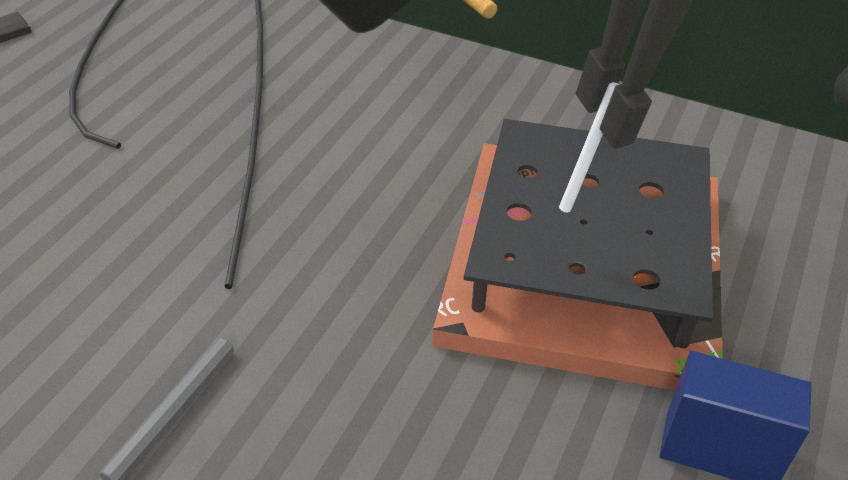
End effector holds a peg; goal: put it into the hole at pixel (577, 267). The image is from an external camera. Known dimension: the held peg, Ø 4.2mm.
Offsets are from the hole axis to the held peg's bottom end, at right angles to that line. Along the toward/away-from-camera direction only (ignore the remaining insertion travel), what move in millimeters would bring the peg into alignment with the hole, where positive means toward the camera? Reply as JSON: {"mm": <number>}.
{"mm": 8}
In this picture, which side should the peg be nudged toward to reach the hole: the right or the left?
It should be nudged toward the right.
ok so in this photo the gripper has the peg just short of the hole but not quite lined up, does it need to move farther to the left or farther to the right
farther to the right
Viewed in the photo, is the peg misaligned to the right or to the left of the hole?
Left
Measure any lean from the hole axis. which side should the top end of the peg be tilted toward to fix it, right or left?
left
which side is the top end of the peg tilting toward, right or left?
right
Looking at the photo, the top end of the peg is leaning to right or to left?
right
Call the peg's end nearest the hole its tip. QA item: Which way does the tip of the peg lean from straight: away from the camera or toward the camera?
The tip leans 7° toward the camera.
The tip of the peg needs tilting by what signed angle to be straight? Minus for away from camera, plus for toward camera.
-7°
